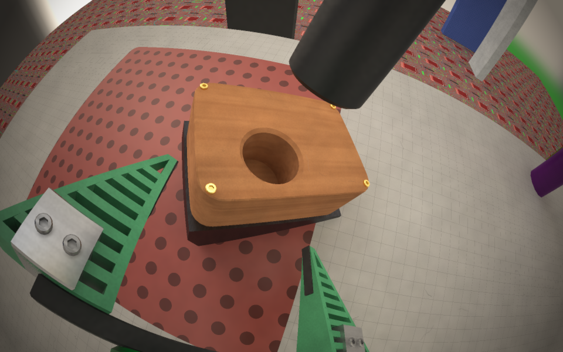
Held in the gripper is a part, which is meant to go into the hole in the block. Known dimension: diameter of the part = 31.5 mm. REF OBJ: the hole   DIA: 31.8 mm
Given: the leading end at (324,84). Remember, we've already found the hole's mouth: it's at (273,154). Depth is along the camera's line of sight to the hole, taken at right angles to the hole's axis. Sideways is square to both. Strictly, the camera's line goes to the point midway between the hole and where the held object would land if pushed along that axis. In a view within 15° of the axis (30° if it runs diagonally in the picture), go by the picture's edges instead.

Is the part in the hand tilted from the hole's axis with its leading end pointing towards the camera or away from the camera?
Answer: Towards
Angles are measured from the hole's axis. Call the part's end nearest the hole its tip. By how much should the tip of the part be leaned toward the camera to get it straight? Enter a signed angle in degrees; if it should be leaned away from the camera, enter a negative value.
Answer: -7°
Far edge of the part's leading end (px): (331,75)
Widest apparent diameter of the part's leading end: 74 px
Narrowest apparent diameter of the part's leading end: 25 px
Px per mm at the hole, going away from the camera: 1.5
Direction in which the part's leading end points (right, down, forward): [-0.43, 0.57, 0.70]
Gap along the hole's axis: 49 mm
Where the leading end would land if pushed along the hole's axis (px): (273,154)
